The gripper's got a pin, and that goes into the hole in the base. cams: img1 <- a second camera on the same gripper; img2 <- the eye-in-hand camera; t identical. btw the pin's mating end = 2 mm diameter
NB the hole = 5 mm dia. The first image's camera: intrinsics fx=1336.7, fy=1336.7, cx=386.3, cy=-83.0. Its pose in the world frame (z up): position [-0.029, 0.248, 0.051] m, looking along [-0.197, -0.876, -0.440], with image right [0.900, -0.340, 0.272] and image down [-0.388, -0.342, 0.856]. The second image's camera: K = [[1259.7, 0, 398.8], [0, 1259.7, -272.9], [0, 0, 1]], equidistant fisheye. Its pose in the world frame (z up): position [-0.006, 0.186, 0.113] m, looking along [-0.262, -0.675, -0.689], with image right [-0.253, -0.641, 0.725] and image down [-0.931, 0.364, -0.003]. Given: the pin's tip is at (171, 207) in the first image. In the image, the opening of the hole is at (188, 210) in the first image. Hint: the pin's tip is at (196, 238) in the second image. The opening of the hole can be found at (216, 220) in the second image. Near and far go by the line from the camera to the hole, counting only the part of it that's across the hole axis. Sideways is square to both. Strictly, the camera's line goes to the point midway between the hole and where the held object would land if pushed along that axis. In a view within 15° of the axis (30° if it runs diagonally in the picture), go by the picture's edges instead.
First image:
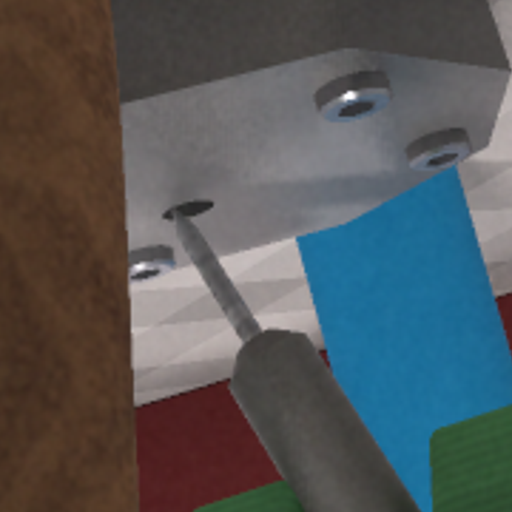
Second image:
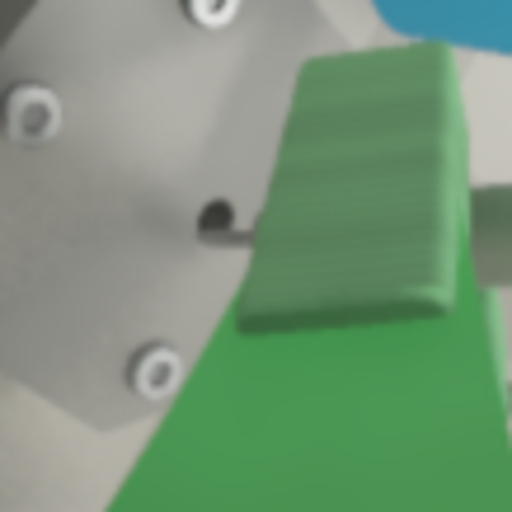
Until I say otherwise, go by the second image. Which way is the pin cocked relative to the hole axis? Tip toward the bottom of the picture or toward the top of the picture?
down
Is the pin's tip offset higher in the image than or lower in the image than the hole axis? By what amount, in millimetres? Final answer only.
lower, 2.7 mm
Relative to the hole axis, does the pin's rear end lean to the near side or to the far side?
near side
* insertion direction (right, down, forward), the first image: [-0.27, -0.86, 0.44]
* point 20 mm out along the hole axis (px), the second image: (349, 278)
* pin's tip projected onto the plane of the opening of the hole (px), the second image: (195, 238)
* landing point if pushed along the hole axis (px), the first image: (171, 205)
